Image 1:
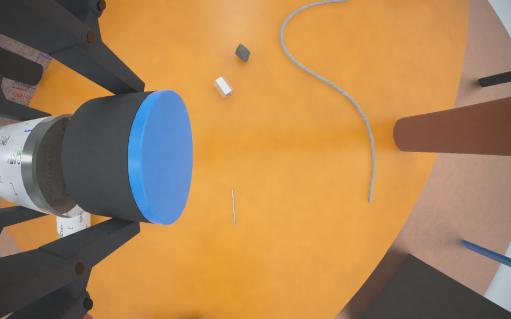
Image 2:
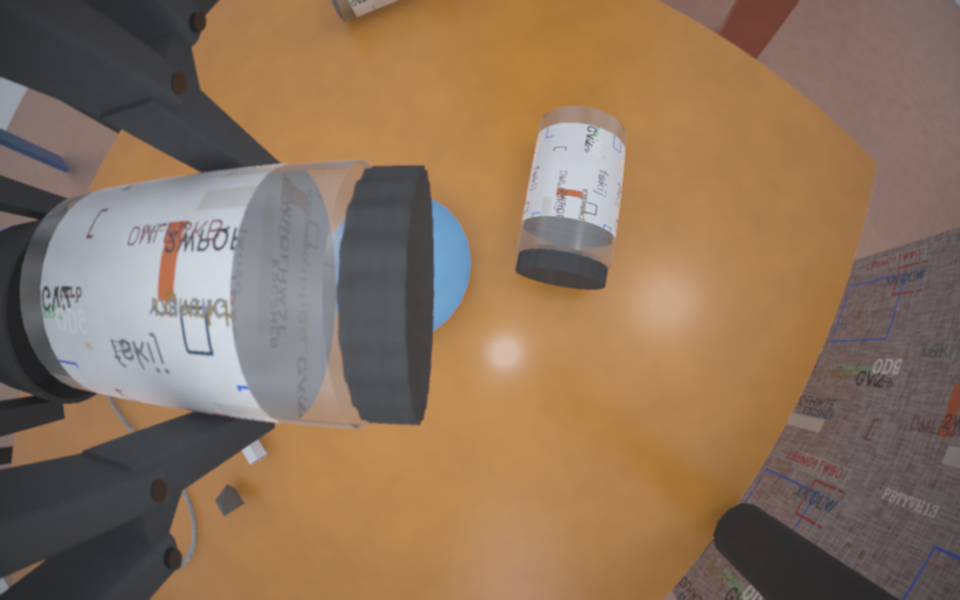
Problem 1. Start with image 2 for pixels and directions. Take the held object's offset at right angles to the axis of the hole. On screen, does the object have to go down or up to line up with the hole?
Down
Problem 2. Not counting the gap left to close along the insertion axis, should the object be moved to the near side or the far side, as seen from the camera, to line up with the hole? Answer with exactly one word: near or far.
far
